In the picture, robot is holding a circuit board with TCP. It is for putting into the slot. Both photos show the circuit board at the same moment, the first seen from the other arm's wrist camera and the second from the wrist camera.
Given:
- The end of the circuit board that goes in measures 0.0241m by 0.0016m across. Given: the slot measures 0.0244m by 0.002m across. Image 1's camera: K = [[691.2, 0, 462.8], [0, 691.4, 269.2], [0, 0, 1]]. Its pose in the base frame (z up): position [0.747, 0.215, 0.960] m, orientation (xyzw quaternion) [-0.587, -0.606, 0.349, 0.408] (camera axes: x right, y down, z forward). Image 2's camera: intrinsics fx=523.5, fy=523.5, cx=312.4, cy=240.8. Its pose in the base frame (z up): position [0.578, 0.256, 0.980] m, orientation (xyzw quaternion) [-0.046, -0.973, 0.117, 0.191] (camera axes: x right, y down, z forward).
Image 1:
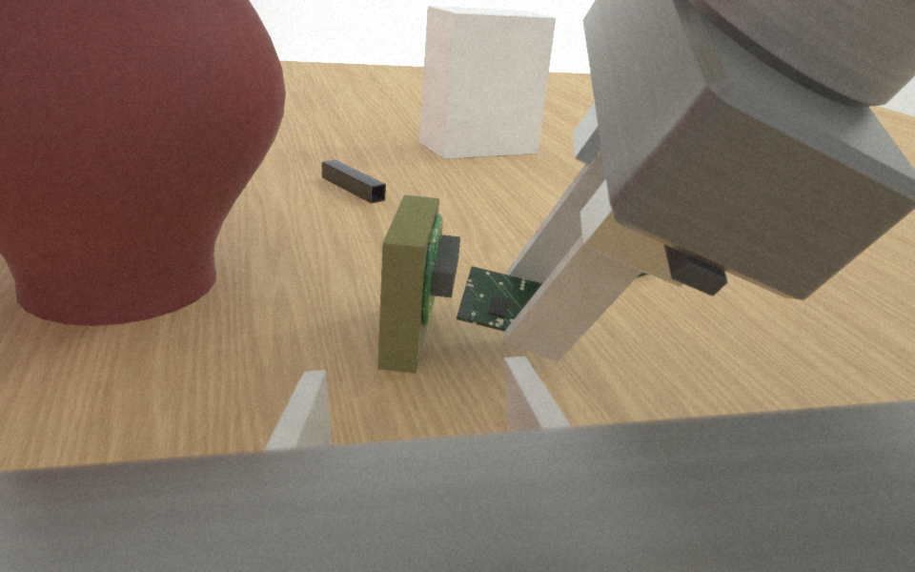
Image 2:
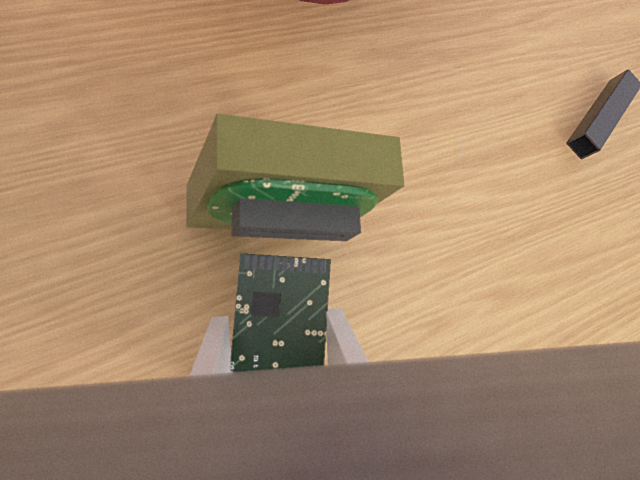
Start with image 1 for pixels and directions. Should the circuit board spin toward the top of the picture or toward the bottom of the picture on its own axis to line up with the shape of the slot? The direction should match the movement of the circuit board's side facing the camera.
Up
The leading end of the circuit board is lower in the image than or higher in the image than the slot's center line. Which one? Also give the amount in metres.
0.0087 m lower
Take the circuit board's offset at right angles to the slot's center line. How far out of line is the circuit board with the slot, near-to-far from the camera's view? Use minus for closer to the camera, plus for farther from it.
+4.2 mm
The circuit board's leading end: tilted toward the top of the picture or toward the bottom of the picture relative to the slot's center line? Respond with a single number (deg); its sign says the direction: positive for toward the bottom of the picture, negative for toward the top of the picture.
-8
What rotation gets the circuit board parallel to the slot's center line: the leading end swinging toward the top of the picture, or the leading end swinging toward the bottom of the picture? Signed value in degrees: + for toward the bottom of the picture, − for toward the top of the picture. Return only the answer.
+8
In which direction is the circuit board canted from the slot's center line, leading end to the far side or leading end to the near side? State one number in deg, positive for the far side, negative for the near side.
+2
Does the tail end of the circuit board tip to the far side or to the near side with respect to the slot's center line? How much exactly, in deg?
2° to the near side
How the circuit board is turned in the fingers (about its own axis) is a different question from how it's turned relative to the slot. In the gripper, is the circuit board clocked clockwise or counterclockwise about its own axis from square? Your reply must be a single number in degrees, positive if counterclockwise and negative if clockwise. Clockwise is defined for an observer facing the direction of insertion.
+5
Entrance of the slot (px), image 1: [456, 265]
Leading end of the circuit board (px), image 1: [464, 291]
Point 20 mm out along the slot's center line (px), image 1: [514, 271]
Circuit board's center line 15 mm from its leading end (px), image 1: [505, 302]
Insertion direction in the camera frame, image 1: [-0.99, -0.10, 0.02]
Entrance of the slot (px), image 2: [297, 234]
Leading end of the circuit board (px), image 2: [285, 256]
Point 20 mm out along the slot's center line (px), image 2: [301, 314]
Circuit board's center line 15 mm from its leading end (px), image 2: [281, 313]
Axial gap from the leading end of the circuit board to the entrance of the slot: 0.0034 m
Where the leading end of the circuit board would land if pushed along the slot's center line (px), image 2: [285, 243]
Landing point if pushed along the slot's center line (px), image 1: [454, 290]
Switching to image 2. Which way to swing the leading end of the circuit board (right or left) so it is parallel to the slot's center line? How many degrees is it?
7° left
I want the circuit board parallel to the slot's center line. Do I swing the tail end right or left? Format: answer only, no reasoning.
Right
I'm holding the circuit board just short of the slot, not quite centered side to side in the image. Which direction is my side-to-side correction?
Rightward.
